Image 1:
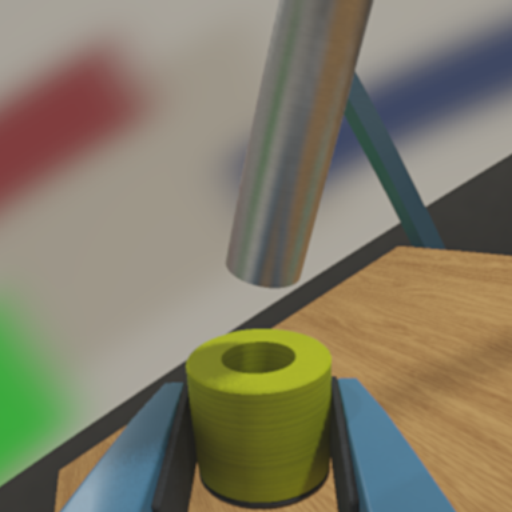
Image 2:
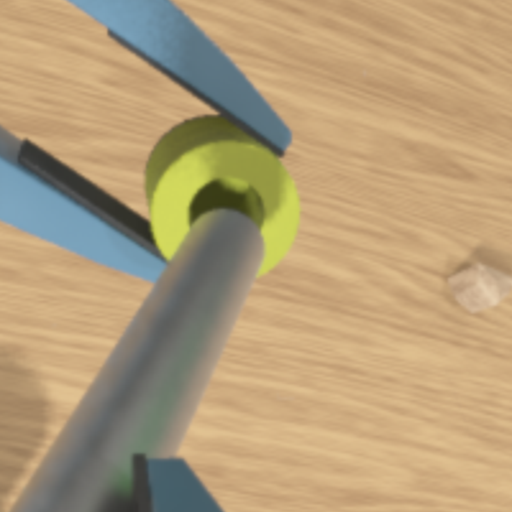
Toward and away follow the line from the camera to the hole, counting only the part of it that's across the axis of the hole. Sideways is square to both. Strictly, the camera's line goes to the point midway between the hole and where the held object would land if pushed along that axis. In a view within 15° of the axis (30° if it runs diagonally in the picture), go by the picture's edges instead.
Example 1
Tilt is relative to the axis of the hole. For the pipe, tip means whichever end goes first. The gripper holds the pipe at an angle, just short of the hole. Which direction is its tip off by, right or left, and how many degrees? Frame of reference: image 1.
Left, 13 degrees

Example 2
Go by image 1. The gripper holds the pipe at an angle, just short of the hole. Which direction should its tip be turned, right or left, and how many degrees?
Right, 13 degrees

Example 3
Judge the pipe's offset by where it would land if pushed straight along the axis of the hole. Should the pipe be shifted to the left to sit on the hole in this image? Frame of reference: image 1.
Yes

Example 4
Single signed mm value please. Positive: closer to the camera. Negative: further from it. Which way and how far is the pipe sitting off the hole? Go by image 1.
1.6

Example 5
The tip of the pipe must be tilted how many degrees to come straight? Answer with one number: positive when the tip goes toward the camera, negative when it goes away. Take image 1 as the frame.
+12°

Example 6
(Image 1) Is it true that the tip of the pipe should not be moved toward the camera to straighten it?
No

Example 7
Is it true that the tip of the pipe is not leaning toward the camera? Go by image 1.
Yes
